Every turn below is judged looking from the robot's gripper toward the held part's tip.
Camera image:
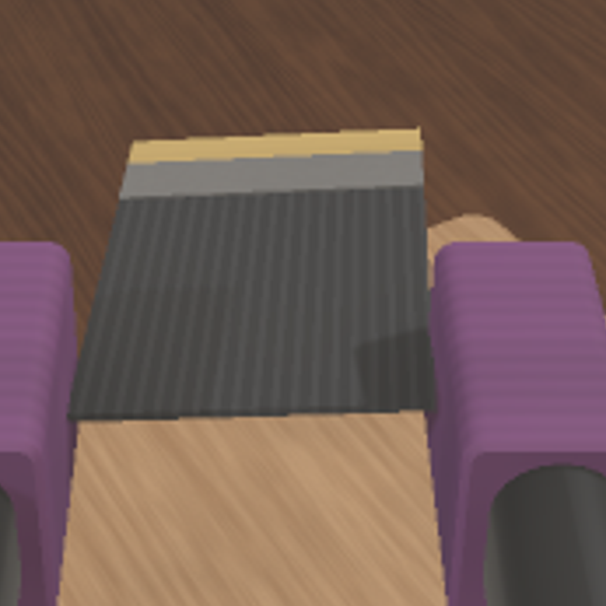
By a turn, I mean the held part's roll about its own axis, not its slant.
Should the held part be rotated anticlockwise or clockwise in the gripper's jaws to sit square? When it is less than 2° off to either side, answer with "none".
Clockwise
